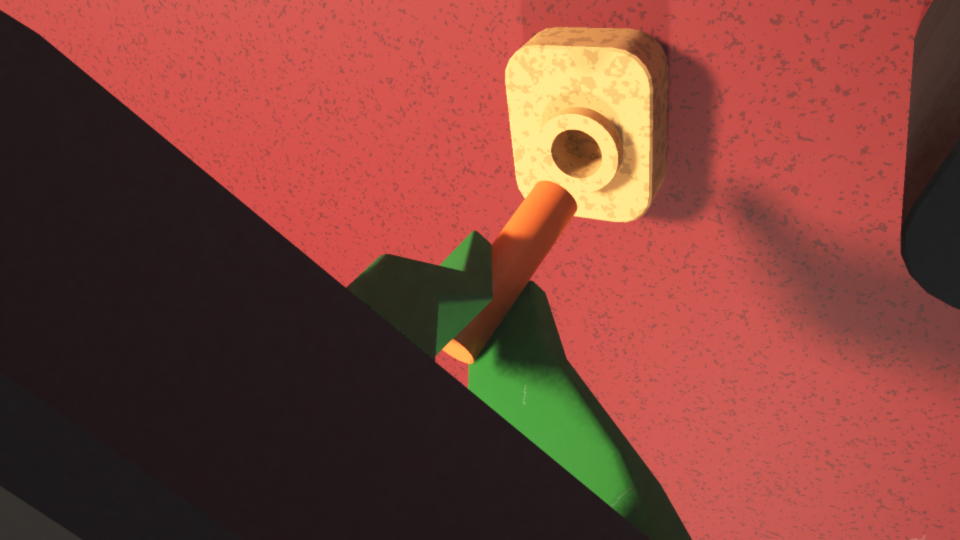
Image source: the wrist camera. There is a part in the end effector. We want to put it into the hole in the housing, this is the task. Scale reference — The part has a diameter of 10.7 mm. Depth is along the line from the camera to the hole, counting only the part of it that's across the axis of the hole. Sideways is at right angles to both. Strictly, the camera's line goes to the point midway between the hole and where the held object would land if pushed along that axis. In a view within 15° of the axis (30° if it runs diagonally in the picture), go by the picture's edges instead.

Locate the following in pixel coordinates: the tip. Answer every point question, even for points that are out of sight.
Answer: (555, 198)
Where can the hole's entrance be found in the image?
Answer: (576, 154)
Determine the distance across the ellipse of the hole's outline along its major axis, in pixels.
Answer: 54
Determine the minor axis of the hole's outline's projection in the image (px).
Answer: 45
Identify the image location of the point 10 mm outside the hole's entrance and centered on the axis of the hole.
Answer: (560, 174)
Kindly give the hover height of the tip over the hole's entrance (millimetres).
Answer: 20.4
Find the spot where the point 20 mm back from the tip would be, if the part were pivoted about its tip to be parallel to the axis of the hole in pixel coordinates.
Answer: (518, 247)
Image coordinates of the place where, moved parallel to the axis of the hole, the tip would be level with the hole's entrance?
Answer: (587, 155)
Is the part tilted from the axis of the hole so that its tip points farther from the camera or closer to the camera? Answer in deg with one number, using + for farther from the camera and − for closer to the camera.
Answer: -22
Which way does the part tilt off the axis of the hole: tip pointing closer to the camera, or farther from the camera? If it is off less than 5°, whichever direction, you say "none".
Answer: closer
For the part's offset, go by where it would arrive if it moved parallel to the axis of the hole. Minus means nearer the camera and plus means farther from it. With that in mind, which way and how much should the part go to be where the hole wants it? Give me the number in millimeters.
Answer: +1.7 mm
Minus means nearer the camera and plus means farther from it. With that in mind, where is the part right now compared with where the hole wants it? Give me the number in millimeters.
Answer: -1.7 mm
